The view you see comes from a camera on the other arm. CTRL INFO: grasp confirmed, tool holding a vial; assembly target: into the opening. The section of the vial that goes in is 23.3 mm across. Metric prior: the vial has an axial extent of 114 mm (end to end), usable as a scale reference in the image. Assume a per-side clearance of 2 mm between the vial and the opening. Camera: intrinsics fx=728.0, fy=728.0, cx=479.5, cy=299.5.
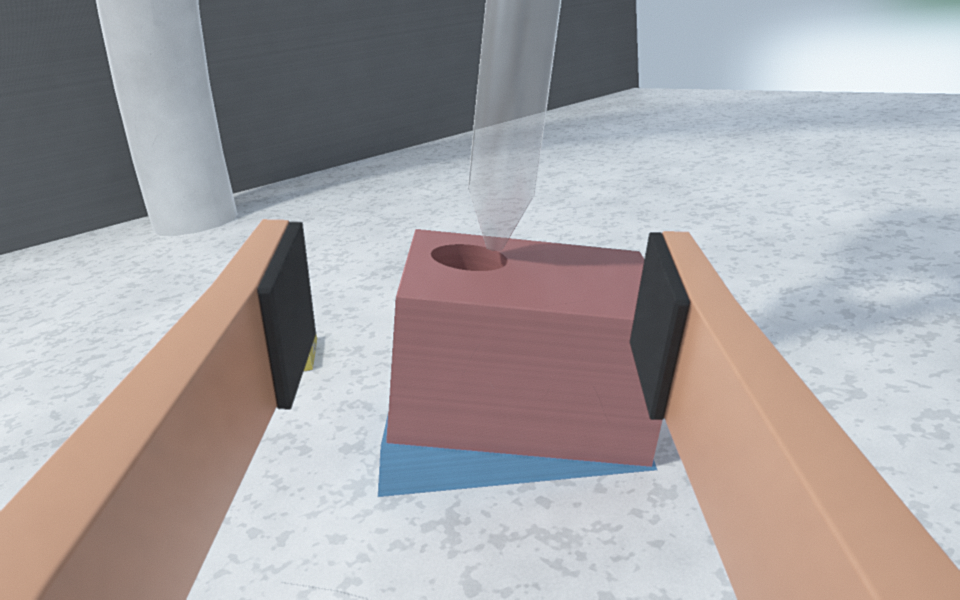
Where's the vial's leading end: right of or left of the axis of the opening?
Right
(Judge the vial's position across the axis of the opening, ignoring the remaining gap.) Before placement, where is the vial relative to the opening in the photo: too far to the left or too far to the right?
It's too far to the right.
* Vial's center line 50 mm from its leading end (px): (511, 104)
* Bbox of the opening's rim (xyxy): [430, 244, 507, 271]
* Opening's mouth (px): (469, 257)
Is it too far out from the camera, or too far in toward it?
Too far out from the camera, 4 mm.
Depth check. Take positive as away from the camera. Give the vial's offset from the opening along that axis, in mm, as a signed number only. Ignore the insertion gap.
+4
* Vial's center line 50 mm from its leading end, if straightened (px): (511, 104)
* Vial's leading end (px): (494, 248)
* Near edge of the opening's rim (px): (467, 270)
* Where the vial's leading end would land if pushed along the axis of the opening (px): (493, 255)
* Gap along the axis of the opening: 3 mm
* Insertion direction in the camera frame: [-0.10, 0.92, 0.39]
